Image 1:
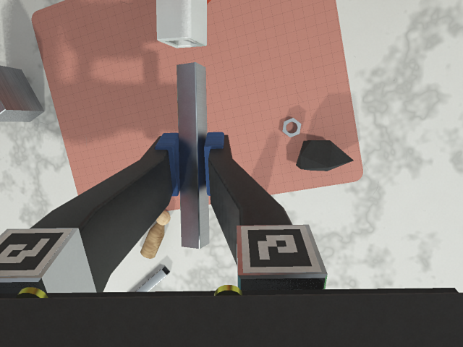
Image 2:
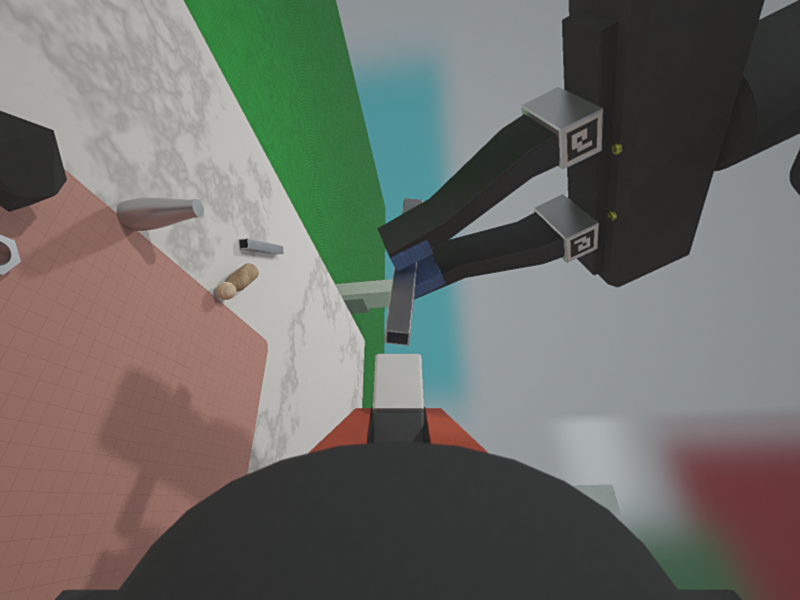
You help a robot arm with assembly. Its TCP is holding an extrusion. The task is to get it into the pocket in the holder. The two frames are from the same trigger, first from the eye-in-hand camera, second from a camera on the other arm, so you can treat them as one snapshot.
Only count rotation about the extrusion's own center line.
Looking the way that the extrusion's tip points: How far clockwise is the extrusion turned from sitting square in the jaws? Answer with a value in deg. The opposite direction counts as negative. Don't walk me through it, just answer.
-23
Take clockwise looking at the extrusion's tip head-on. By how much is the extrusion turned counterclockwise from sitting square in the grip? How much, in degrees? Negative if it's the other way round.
-23
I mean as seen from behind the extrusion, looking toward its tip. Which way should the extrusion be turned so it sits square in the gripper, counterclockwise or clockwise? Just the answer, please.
clockwise
